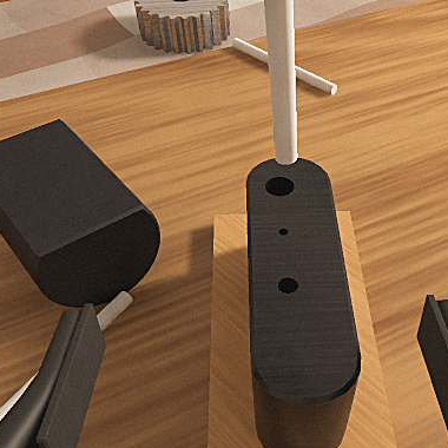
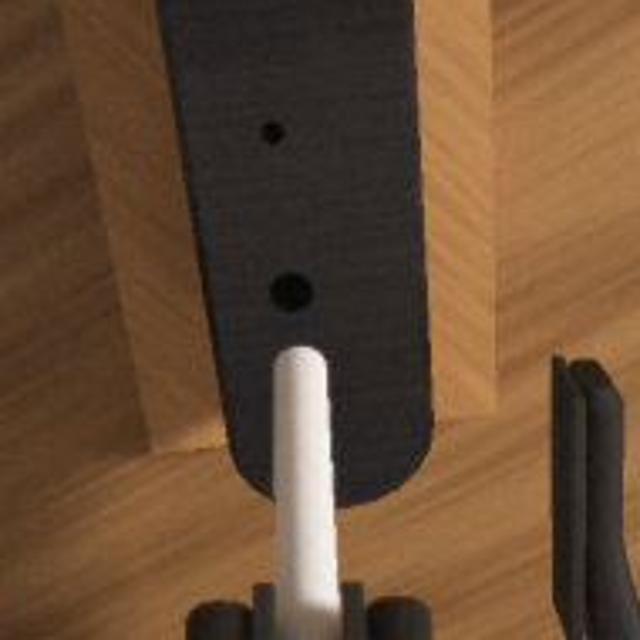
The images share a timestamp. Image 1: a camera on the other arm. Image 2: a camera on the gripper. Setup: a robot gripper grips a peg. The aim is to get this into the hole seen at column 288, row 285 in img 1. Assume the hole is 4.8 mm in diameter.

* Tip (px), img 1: [286, 157]
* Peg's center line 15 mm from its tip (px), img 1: [282, 87]
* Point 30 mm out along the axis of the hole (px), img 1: [290, 182]
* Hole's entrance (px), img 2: [291, 293]
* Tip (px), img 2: [300, 368]
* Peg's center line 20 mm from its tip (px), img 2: [304, 512]
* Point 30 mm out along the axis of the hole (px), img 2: [314, 464]
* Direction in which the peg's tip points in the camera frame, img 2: [-0.07, -0.69, 0.72]
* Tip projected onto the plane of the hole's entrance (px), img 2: [279, 210]
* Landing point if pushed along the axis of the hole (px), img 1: [284, 255]
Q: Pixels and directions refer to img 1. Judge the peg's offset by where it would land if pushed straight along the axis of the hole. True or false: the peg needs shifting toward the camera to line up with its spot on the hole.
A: True
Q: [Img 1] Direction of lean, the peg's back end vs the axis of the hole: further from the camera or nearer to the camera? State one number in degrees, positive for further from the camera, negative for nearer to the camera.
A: 0
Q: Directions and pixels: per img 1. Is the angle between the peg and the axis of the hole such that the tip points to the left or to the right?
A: Right
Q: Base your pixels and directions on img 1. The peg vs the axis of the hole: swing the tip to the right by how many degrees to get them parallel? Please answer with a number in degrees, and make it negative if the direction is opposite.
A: -3
